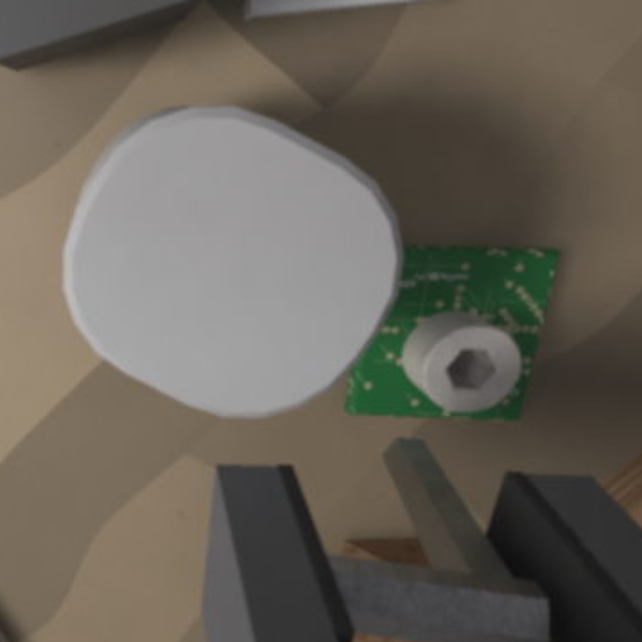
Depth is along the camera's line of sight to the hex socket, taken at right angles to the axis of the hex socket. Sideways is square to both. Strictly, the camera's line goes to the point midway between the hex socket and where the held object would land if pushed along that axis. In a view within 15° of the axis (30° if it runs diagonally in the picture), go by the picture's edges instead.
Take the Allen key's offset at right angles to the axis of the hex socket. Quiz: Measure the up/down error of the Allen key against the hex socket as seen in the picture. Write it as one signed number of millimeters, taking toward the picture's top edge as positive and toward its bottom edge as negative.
-18 mm
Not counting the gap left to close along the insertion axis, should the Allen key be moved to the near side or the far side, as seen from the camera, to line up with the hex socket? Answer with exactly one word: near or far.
far
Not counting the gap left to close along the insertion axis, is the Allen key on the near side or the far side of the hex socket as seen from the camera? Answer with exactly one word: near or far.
near
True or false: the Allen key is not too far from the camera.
True
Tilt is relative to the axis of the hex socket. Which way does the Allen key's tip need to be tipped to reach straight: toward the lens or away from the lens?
Toward the lens, by 13°.
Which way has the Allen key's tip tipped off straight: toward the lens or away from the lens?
Away from the lens, by 13°.
